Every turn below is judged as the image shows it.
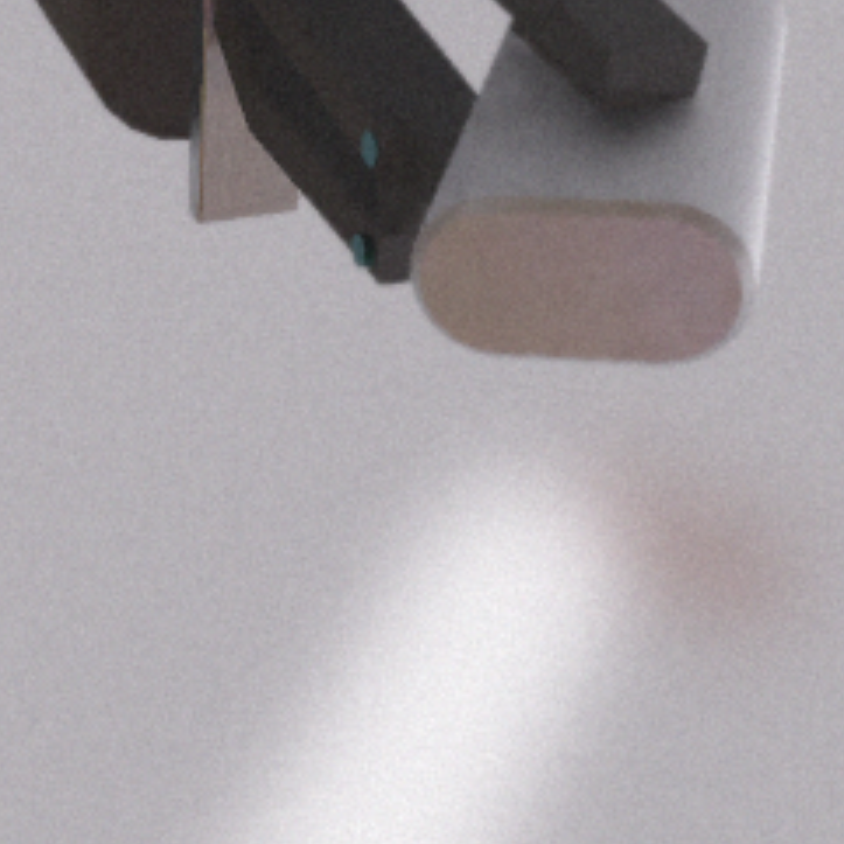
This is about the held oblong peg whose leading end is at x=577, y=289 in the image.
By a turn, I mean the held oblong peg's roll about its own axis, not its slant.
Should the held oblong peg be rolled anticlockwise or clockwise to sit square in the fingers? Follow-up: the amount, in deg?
10° clockwise
